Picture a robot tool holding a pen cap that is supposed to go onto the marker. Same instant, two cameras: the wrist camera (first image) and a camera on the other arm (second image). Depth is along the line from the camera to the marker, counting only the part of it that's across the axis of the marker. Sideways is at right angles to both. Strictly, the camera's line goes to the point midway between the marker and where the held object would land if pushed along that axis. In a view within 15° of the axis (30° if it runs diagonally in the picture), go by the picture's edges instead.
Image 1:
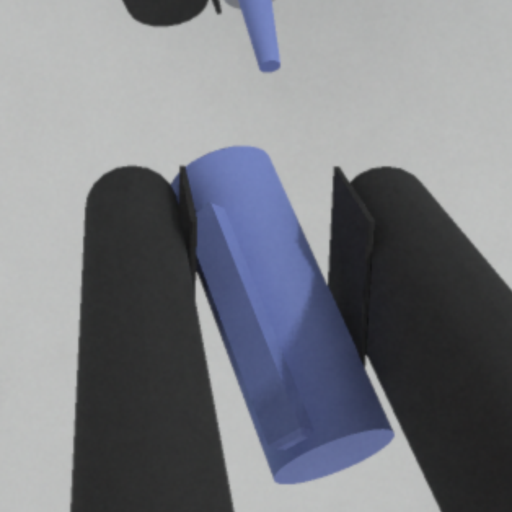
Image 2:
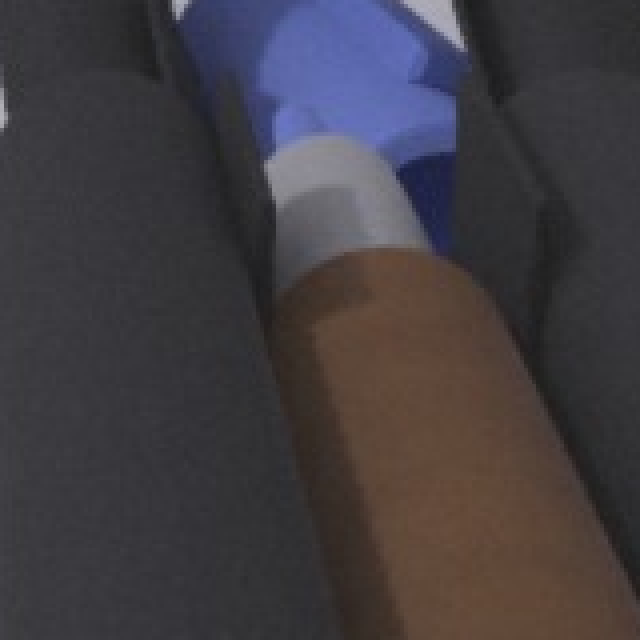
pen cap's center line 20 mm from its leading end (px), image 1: x=285, y=337

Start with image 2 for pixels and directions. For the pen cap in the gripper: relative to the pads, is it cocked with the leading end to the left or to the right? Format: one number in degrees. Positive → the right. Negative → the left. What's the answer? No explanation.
+16
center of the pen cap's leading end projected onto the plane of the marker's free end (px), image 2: x=462, y=285
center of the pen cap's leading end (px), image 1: x=218, y=175
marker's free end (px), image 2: x=296, y=124
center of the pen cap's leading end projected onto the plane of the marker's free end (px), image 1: x=209, y=123
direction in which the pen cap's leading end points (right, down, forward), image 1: [-0.29, -0.74, 0.61]
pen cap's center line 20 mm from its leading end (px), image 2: x=318, y=111
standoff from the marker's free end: 7.0 mm
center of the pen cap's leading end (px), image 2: x=438, y=231
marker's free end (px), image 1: x=269, y=66

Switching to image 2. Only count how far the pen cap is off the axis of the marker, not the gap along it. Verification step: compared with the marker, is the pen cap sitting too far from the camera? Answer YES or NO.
YES
